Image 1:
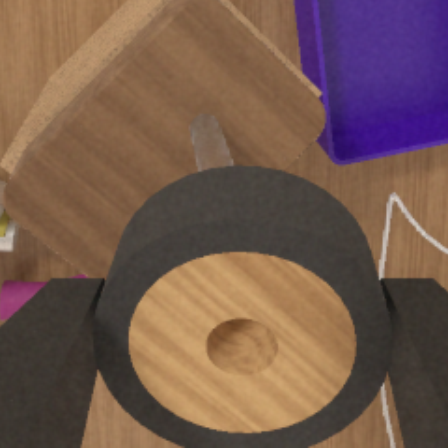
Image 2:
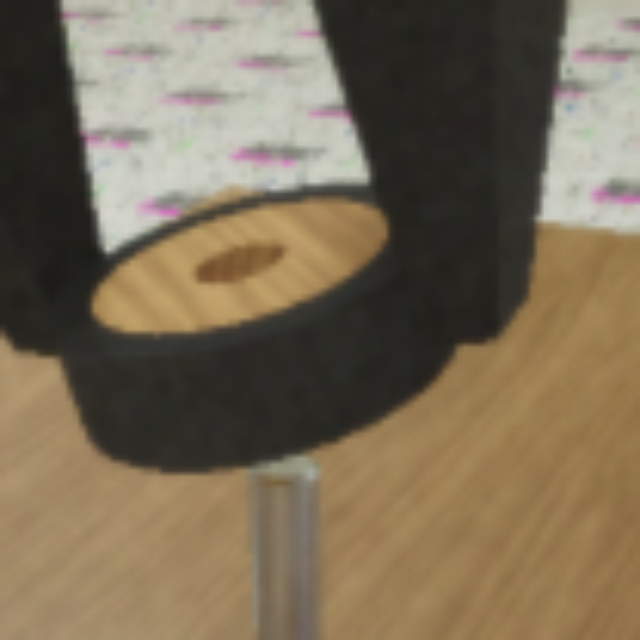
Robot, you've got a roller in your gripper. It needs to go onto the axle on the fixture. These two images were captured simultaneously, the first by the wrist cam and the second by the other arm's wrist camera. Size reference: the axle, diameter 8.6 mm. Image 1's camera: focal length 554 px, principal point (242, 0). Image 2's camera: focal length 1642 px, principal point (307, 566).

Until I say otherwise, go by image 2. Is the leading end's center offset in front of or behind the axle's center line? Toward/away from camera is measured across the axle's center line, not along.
in front
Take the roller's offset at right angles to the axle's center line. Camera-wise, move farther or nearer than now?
Farther
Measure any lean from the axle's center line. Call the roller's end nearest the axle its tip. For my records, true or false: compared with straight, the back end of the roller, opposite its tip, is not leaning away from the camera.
True
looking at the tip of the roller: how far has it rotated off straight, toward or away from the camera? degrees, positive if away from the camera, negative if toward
+2°
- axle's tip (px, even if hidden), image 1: (234, 230)
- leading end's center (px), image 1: (243, 276)
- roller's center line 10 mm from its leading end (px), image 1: (242, 325)
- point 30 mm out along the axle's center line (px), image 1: (269, 348)
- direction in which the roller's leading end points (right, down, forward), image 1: [0.02, -0.27, 0.96]
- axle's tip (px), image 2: (283, 464)
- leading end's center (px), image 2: (272, 375)
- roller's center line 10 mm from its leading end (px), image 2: (248, 296)
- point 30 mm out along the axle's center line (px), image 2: (276, 216)
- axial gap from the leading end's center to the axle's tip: 11.8 mm
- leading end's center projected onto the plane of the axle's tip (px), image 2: (275, 468)
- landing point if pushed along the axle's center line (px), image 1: (233, 238)
